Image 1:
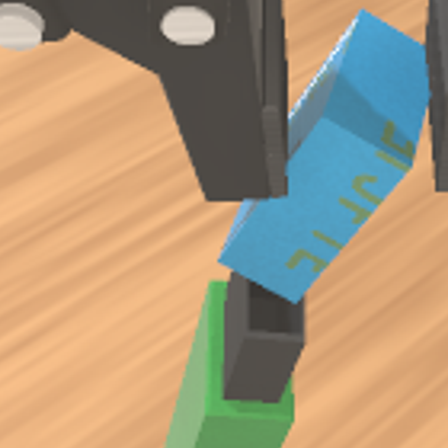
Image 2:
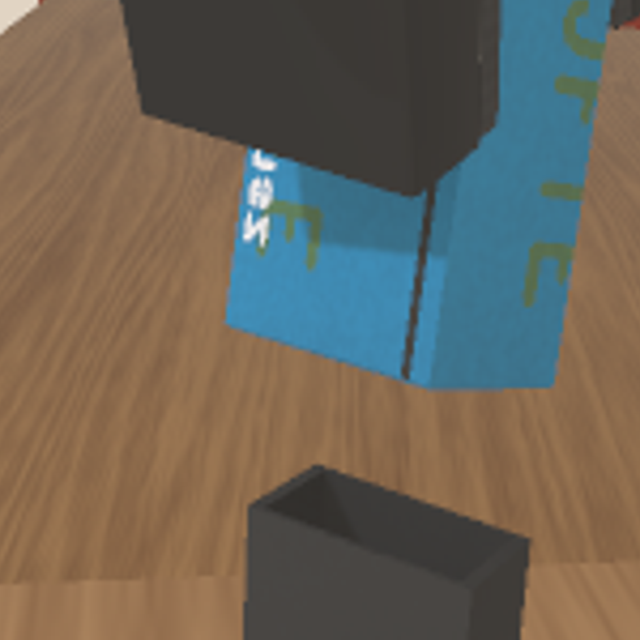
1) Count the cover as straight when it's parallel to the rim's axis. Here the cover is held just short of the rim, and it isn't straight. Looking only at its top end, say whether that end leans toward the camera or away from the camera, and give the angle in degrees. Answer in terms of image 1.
Away from the camera, 8°

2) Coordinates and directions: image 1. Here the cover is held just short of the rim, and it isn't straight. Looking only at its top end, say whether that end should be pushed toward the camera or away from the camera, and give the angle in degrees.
Toward the camera, 8°

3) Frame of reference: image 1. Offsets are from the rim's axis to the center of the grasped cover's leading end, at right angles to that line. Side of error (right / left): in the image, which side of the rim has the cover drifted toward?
Left

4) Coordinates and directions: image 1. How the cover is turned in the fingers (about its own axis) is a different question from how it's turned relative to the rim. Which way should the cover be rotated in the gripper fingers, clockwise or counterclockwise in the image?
Counterclockwise

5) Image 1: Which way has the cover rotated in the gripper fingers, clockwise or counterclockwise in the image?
Clockwise

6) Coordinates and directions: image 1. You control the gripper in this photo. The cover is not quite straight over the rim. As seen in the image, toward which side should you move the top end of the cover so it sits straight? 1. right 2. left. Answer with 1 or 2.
2

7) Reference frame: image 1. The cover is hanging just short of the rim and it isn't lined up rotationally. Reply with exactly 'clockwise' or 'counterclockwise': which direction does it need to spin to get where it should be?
counterclockwise

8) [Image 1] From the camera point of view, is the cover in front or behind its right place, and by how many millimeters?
In front, 0.7 mm

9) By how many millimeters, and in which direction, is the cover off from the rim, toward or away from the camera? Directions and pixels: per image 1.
0.7 mm toward the camera

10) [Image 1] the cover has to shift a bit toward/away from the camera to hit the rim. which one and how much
away, 0.7 mm
